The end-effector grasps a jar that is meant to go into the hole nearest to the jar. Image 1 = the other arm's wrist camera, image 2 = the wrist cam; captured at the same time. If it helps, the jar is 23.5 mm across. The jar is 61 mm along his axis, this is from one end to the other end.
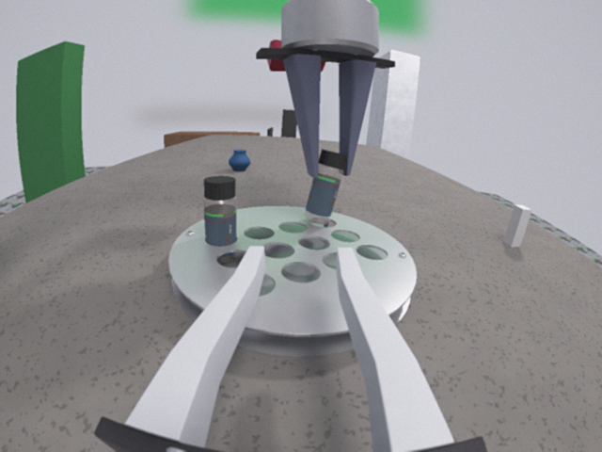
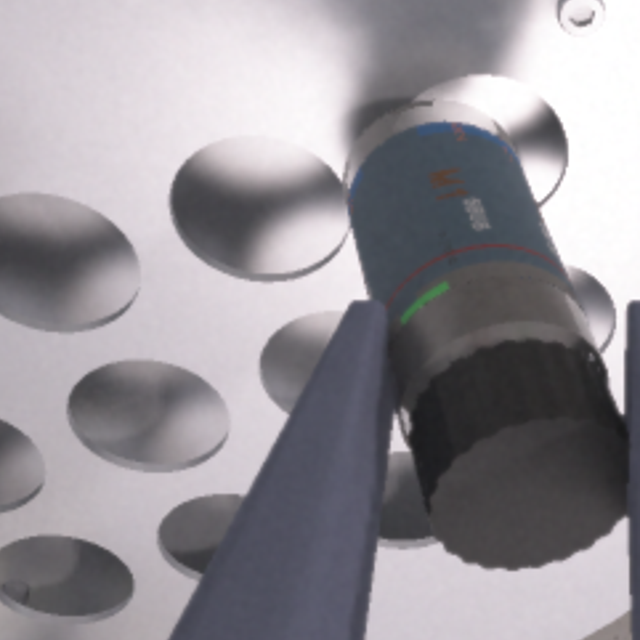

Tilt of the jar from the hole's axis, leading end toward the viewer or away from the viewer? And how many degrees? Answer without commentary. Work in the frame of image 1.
4° toward
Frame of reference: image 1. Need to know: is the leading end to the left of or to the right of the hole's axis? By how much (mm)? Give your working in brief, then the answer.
Leading end at [316, 219], hole at [323, 222]
Gap along the axis ≈ 2.9 mm
Pushed straight in, it lands at [315, 222]
Its miss has a component of 7.1 px to the left
Scale that way ≈ 1.11 px/mm
Offset = 7.1 / 1.11 = 6.4 mm
=> 6.4 mm left
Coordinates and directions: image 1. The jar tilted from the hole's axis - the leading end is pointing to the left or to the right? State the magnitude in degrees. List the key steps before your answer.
Leading end at [316, 219]
50 mm back along its center line: [330, 165]
If it were straight, that would be at [322, 163]
The difference has a component of 9.0 px to the right
At about 1.19 px/mm, that's 9.0 / 1.19 = 7.6 mm
Its tail end leans asin(7.6 / 50) = 9° that way, so its leading end points to the left
=> 9° left
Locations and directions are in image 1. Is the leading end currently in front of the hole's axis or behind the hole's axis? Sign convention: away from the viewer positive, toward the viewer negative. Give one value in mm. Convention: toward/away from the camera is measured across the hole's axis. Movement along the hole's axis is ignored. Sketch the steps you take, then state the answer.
Image 1: leading end at [316, 219], hole at [323, 222]
Image 2: leading end at [428, 170], hole at [479, 156]
Let g be the gap along the axis, d the offset away from image 1's camera, and s the offset to the right in image 1
s ≈ -6.4 mm
In image 1 it looks 1.6 mm out along the axis: 0.93 g + 0.36 d = 1.6
In image 2 it looks 1.4 mm out along the axis: 0.54 g - 0.76 d + 0.36 s = 1.4
Solving: g = 2.8 mm, d = -2.9 mm
=> -2.9
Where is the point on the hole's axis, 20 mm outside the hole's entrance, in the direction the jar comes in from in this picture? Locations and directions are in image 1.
[325, 201]
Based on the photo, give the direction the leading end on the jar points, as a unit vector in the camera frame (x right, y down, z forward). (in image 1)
[-0.24, 0.91, 0.33]
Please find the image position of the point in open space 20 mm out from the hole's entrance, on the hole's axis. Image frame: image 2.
[486, 244]
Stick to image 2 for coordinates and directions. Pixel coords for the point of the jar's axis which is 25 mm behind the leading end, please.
[465, 282]
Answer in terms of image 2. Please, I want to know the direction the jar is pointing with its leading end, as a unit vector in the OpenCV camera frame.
[-0.26, -0.66, 0.70]
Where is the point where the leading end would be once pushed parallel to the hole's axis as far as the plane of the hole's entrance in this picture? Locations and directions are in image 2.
[428, 158]
